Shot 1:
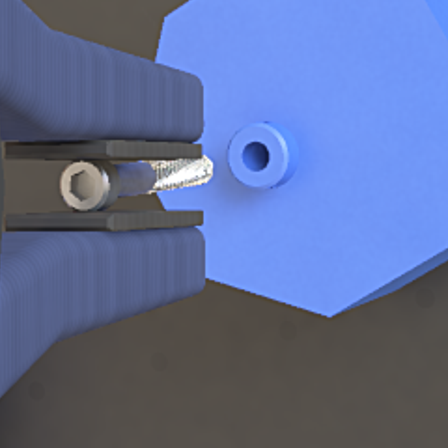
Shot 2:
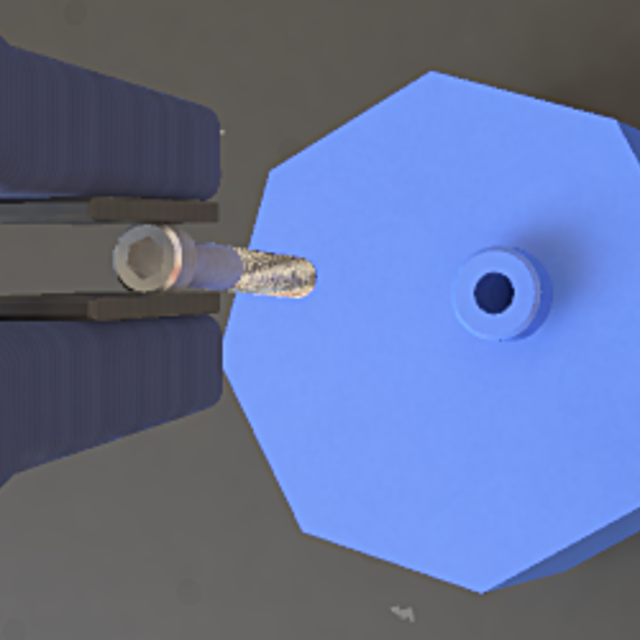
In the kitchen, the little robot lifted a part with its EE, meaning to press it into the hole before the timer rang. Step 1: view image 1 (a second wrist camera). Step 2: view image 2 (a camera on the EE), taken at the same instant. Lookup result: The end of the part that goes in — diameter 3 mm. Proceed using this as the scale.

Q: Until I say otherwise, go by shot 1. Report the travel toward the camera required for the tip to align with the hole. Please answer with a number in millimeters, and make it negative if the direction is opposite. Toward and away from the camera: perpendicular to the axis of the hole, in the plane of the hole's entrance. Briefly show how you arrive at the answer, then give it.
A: Shot 1: tip at (199, 169), hole at (255, 156)
Shot 2: tip at (298, 277), hole at (494, 293)
Let g be the gap along the axis, d the offset away from shot 1's camera, and s the offset downward in shot 1
s ≈ 0.6 mm
In shot 1 it looks 5.5 mm out along the axis: 0.41 g + 0.91 d = 5.5
In shot 2 it looks 13.7 mm out along the axis: 0.33 g - 0.92 d + 0.21 s = 13.7
Solving: g = 25.7 mm, d = -5.5 mm
Answer: -5.5
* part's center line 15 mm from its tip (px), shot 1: (124, 179)
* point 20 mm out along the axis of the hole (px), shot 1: (174, 166)
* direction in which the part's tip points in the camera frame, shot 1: [0.30, -0.07, 0.95]
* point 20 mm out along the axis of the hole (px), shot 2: (402, 281)
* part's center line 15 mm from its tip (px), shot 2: (200, 265)
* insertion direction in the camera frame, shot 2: [0.31, 0.06, 0.95]
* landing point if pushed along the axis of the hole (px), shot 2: (429, 293)
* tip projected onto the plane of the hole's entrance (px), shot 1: (301, 155)
